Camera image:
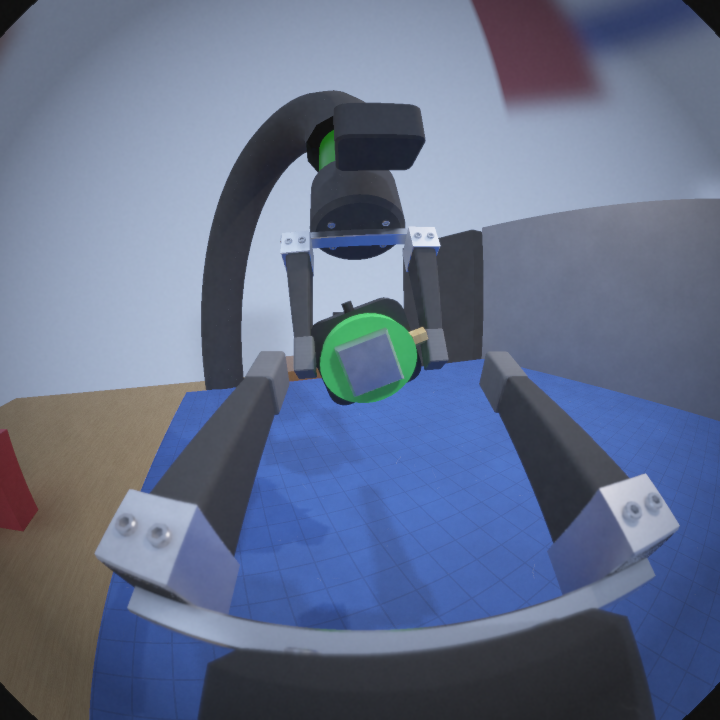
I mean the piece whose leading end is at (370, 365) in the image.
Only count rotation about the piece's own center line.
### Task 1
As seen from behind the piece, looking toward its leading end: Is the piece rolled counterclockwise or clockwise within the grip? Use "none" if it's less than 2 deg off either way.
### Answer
clockwise
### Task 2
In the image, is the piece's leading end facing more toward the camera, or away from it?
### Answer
toward
